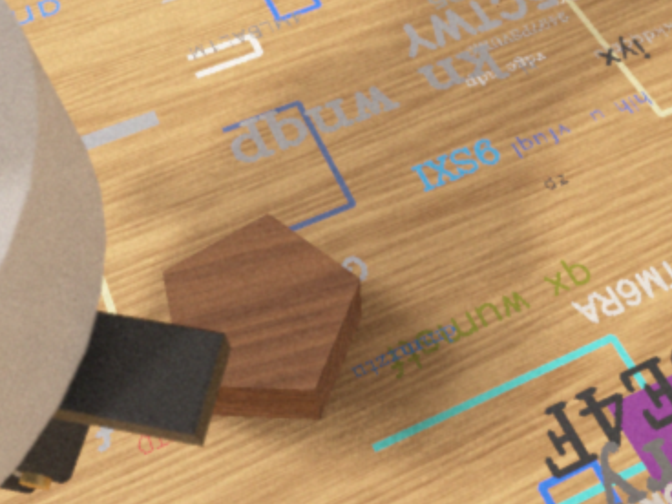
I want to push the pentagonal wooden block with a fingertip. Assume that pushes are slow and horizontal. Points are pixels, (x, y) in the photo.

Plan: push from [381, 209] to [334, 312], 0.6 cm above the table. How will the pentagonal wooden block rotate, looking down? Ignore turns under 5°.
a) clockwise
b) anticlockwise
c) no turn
a
